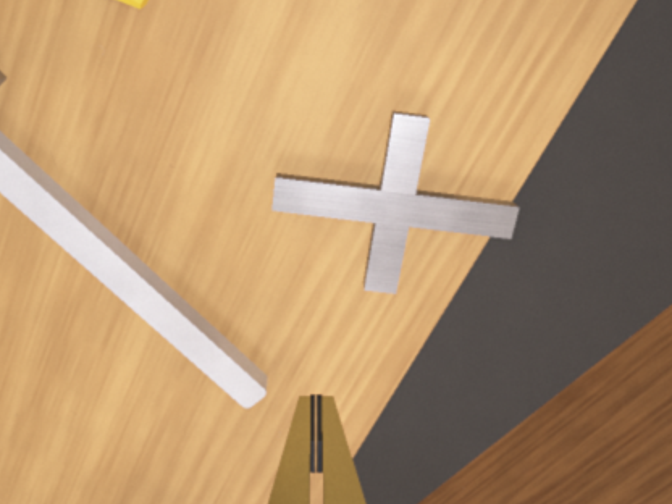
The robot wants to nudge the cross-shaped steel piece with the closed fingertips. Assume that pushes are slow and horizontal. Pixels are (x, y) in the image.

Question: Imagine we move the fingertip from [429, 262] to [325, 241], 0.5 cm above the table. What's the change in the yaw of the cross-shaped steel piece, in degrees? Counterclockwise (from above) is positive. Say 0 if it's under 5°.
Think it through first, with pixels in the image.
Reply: In the image, it goes mostly left.
The center of mass is at [394, 205].
The push's line passes below the center of mass.
Pushing left, below the center of mass, turns it clockwise.
Answer: -42
